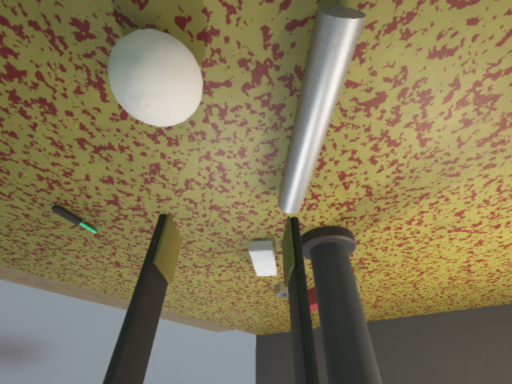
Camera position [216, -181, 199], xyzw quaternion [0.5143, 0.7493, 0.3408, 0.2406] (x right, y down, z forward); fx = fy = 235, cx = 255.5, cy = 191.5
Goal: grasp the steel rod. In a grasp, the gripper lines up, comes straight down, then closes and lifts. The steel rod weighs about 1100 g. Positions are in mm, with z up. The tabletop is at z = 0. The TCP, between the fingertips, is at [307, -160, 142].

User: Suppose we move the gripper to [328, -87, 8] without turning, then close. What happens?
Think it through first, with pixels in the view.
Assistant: Open fingertips: [282, 135] and [332, 137]
Their height above the table: 8 mm
Way in: clear.
The fingers overlap it by 22 mm from their tips.
Width at the pads: 30 mm
Once gripped, the pads press on it head-on.
Weight: about 1100 g
Center of mass: [306, 139], 1 mm horizontally from the middle of where it's gripped
The pads can hold that.
Answer: It's held firmly, and lifts cleanly.
